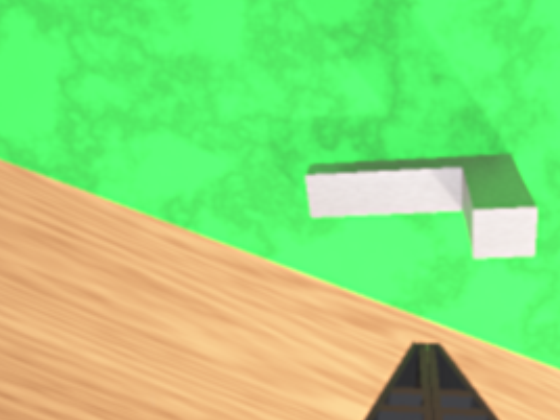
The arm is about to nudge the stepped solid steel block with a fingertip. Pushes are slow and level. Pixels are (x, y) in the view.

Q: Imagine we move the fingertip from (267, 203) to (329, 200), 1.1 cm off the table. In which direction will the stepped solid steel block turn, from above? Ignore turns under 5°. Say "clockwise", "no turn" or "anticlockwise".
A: no turn
